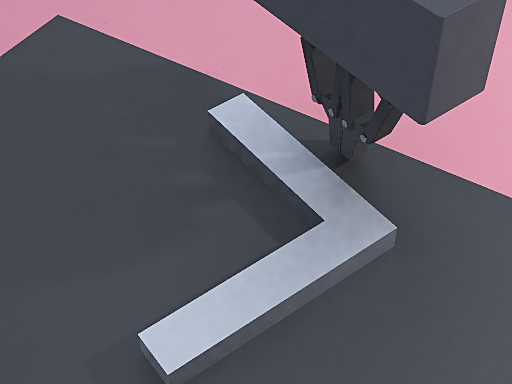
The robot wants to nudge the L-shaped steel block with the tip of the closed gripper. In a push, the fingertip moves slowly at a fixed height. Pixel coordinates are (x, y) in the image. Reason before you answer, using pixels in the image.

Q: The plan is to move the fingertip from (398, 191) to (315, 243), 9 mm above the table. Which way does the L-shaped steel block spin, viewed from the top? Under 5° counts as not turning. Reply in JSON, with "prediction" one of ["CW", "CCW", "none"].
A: Center of mass: (277, 227)
Looking along the push, its line passes 21 mm left of the center of mass.
Pushing on the left turns it clockwise.
Answer: {"prediction": "CW"}
